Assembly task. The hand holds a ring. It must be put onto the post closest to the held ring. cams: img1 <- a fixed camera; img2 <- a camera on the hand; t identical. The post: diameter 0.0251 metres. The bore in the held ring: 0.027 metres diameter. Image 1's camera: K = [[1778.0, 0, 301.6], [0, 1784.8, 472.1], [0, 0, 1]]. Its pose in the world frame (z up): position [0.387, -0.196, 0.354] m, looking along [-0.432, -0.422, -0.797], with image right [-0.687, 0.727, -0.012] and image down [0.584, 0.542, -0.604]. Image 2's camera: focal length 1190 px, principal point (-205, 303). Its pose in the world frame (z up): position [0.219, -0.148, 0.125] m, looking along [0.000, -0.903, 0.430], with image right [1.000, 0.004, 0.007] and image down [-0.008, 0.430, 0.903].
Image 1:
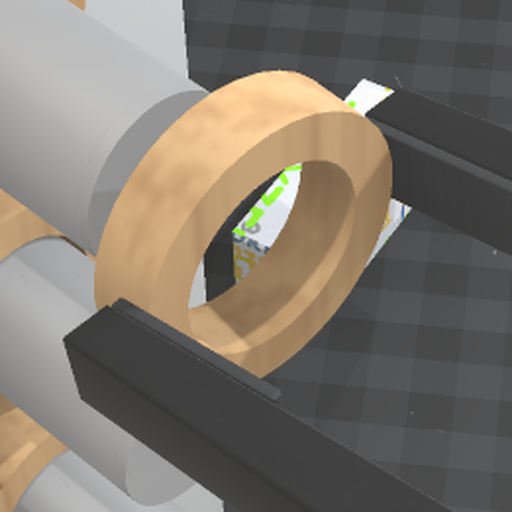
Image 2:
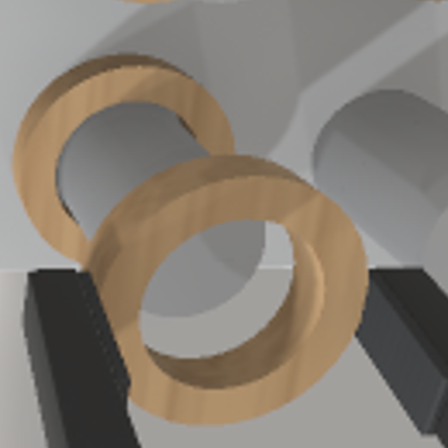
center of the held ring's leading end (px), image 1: (220, 216)
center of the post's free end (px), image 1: (162, 182)
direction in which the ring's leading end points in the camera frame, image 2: [-0.07, -0.43, 0.90]
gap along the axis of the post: 10.4 mm
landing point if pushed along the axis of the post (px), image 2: (185, 252)
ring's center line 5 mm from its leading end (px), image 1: (247, 238)
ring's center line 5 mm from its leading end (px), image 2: (218, 293)
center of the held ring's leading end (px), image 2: (205, 279)
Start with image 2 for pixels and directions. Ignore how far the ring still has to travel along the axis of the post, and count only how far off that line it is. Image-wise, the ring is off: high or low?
Low
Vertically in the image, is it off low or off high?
Low
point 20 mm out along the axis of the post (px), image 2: (227, 300)
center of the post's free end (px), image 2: (186, 246)
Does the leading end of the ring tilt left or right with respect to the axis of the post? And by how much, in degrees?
left, 4°
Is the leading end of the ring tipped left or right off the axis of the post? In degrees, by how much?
left, 4°
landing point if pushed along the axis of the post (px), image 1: (161, 176)
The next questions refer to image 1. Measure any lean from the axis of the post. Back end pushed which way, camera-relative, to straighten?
Away from the camera.
